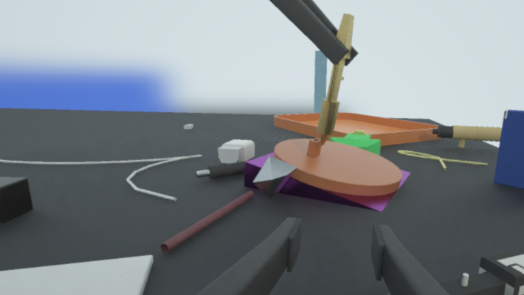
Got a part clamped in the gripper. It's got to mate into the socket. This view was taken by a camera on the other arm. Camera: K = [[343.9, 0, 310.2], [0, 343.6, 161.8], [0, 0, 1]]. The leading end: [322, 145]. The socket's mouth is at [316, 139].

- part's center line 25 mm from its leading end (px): [328, 113]
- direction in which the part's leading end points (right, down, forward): [-0.18, 0.93, 0.31]
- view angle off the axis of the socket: 76°
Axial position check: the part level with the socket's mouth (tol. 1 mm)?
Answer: yes
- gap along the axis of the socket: 0.4 mm
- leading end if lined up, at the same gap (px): [316, 139]
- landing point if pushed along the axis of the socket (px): [322, 145]
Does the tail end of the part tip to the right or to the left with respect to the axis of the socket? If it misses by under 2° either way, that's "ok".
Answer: ok
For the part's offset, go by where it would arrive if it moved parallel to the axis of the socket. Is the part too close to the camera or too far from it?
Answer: Too close
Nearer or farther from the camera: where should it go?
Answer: farther
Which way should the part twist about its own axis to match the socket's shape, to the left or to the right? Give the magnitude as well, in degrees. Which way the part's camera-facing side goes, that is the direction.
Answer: Unclear from this view: somewhere between 7° left and 37° right. I'd look again from closer, or from another side.
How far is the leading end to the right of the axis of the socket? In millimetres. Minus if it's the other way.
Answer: 5.5
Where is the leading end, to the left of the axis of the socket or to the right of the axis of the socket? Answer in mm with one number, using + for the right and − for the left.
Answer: 5.5
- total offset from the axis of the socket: 14.7 mm
